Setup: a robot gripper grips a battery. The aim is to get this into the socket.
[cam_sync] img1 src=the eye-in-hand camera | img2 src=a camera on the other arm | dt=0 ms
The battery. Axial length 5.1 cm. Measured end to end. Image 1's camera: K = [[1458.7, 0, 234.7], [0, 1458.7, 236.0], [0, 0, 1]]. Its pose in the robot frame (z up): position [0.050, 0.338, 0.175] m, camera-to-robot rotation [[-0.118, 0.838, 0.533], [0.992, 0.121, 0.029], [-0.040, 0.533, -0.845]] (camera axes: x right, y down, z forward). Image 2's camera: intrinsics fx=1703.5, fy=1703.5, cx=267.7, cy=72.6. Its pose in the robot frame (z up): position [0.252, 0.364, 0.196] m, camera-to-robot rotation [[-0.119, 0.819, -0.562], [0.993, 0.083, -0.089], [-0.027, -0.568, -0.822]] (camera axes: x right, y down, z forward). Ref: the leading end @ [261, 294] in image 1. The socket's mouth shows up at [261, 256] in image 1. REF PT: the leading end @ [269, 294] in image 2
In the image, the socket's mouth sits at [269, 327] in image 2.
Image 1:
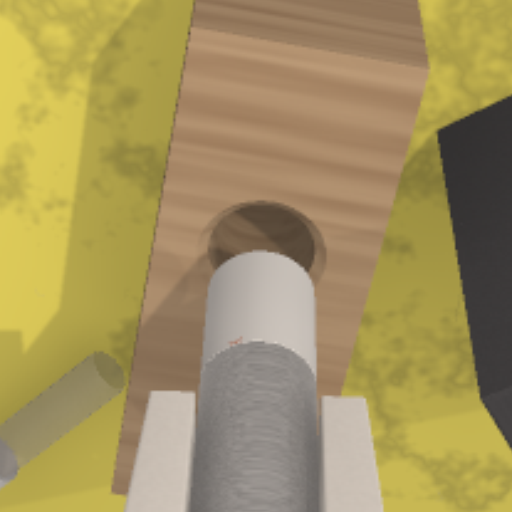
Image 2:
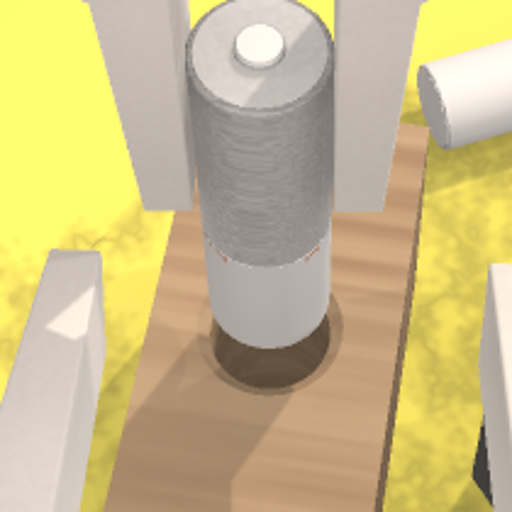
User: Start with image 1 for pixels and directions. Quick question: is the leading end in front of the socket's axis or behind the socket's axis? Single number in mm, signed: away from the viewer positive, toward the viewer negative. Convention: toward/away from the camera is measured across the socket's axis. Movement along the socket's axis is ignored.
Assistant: +0.2
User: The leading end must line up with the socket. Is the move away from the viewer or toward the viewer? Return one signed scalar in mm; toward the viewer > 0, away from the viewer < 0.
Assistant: +0.2
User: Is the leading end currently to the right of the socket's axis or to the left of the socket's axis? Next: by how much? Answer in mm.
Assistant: right, 0.2 mm
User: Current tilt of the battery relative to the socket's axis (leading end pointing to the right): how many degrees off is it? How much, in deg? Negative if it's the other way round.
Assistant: 0
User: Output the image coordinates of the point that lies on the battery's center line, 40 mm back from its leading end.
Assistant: [254, 500]
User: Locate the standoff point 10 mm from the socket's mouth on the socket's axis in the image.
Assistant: [259, 297]
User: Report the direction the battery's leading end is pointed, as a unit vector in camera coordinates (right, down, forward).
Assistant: [0.03, -0.53, 0.85]
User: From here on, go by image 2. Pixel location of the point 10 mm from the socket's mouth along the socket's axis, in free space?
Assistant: [267, 289]
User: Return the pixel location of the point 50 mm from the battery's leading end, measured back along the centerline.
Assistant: [259, 51]
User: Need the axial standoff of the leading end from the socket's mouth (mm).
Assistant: 9.0 mm
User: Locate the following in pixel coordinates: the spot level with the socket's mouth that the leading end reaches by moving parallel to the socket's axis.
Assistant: [271, 328]
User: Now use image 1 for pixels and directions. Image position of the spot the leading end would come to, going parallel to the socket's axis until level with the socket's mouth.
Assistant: [262, 257]
